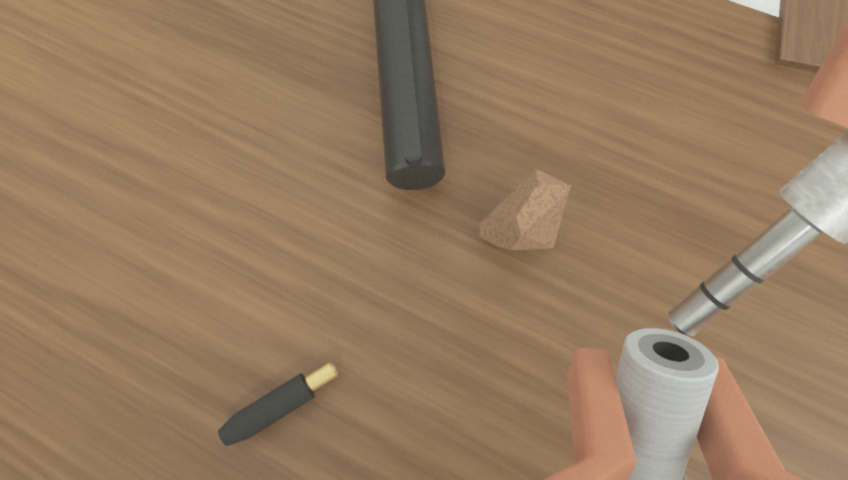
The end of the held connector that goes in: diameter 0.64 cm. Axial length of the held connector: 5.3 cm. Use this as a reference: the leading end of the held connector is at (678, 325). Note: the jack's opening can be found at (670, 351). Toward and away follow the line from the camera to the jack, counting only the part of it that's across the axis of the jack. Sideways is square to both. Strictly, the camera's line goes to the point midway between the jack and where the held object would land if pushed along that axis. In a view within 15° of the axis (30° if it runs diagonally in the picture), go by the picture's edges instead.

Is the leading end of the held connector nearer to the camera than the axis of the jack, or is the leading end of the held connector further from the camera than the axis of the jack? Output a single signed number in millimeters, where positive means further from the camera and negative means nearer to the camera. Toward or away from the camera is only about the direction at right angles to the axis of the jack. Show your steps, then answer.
Tip at (678, 325), jack at (670, 351)
Gap along the axis ≈ 6.2 mm
Pushed straight in, it lands at (670, 351)
Its miss has a component of 0.3 px nearer to the camera
Scale that way ≈ 2.53 px/mm
Offset = 0.3 / 2.53 = 0.1 mm
Final answer: -0.1

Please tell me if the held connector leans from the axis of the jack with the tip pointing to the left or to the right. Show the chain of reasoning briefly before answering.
Tip at (678, 325)
30 mm back along its center line: (811, 216)
If it were straight, that would be at (719, 179)
The difference has a component of 100.8 px to the right
At about 6.86 px/mm, that's 100.8 / 6.86 = 14.7 mm
Its rear end leans asin(14.7 / 30) = 29° that way, so its tip points to the left
Final answer: Left

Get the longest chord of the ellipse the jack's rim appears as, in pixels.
38

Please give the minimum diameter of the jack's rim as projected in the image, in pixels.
17

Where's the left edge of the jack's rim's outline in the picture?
(652, 345)

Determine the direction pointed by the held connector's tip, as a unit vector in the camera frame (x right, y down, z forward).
[-0.49, 0.70, 0.53]

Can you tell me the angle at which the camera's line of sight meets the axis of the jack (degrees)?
59

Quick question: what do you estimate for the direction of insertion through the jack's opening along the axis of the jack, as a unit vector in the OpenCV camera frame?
[-0.05, 0.92, 0.40]

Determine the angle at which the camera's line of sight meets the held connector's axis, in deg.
69

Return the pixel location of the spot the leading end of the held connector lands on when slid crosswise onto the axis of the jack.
(678, 325)
